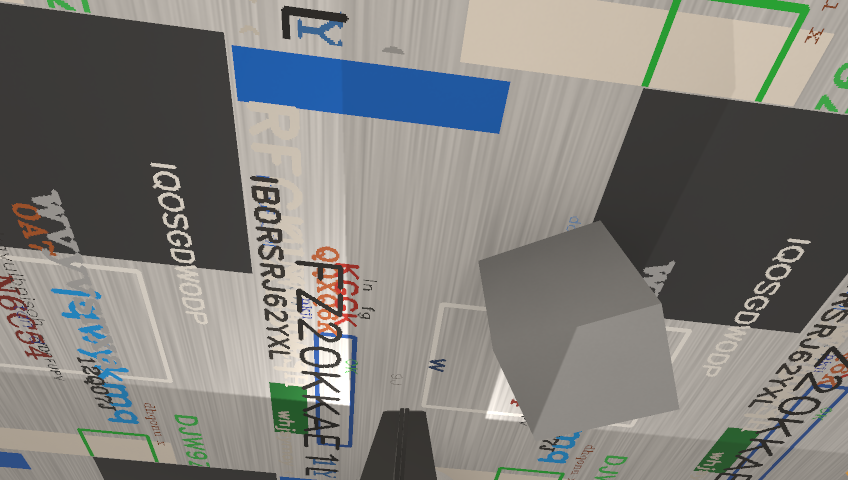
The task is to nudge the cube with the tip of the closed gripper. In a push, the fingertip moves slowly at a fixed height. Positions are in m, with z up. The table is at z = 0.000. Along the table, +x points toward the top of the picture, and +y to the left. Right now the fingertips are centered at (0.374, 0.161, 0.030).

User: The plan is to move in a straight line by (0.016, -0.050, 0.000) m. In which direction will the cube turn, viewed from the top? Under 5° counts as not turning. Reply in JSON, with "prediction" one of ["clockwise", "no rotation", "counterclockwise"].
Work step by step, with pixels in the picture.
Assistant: The push goes from (405, 421) to (582, 389).
In the picture, it goes mostly right.
The center of mass is at (568, 327). Projected to the push's height, it's at (580, 356).
The push's line passes below the center of mass.
Pushing right, below the center of mass, turns it counterclockwise.
Answer: {"prediction": "counterclockwise"}

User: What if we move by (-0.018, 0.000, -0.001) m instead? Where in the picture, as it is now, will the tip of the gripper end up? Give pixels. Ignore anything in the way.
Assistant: (407, 454)

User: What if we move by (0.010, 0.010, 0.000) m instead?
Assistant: (371, 398)
